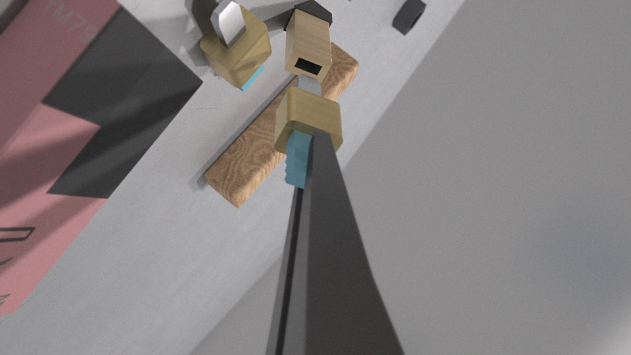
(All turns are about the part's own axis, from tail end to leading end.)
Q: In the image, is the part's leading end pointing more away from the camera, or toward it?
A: away
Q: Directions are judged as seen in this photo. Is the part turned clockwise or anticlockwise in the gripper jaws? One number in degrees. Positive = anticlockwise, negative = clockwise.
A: -7.6
